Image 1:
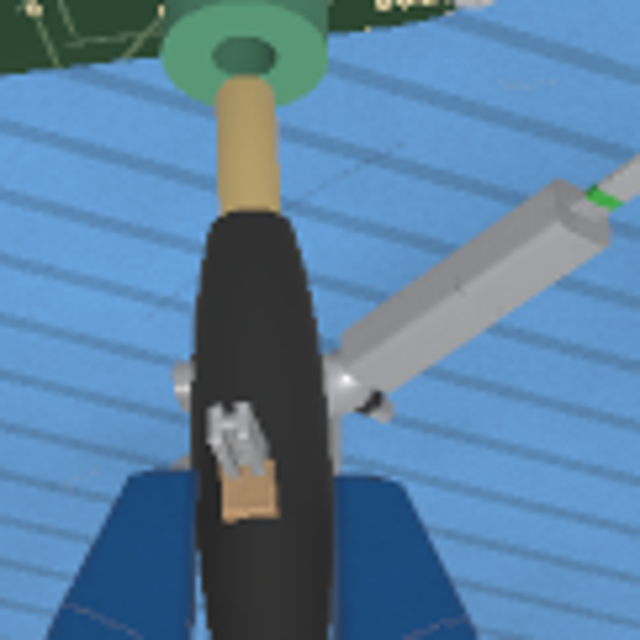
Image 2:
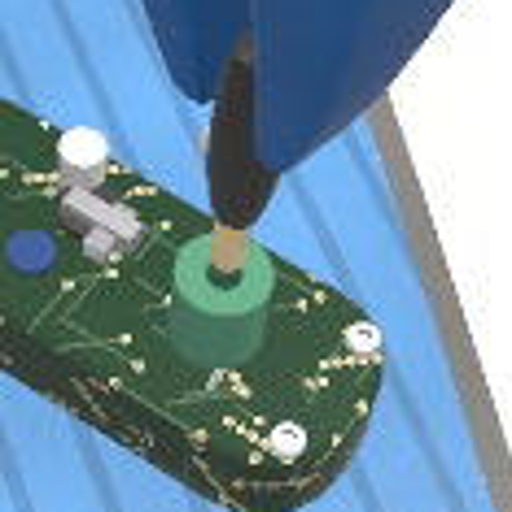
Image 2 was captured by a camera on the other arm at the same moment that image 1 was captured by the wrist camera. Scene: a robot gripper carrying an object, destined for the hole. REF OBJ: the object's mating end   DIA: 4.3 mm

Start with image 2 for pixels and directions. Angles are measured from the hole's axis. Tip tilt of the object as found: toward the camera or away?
As found, the tip is tilted 4° away from the camera.
